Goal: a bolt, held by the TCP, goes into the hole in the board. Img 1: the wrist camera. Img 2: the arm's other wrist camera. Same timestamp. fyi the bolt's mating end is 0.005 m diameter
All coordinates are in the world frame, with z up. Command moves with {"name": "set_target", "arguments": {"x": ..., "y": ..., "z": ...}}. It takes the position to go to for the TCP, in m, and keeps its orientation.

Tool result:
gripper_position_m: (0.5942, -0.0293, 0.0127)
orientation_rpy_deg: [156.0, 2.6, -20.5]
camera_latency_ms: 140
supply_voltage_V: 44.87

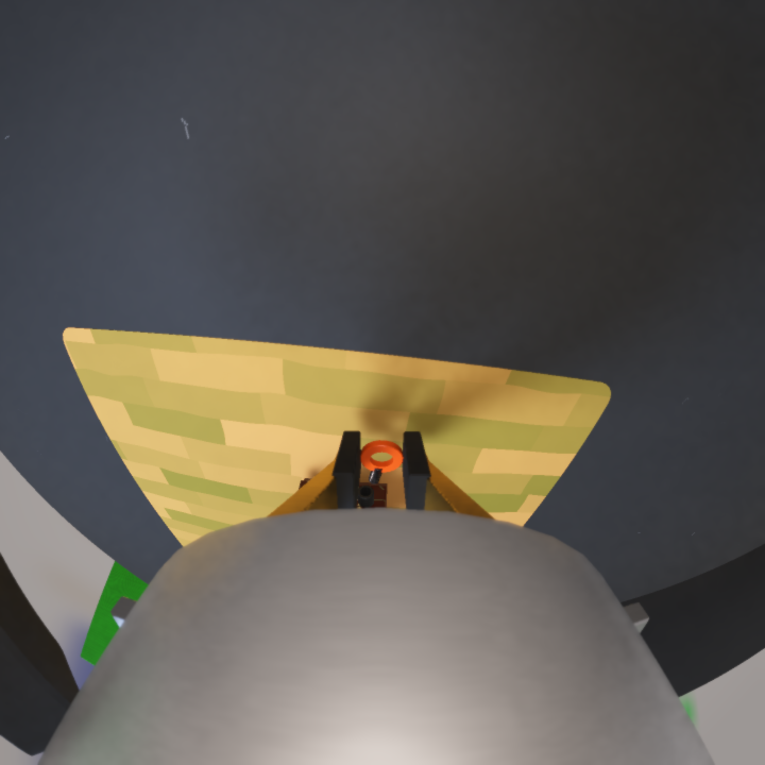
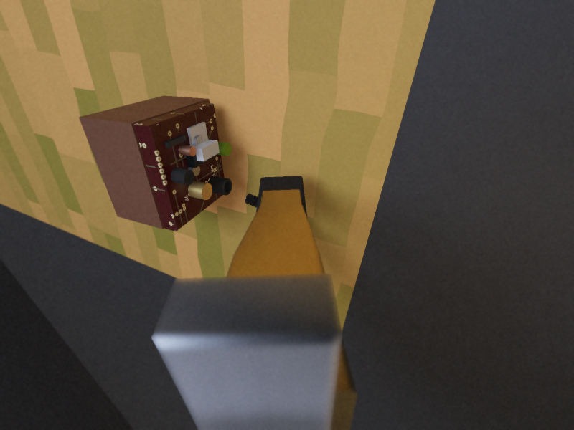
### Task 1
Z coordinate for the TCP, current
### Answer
0.0127 m
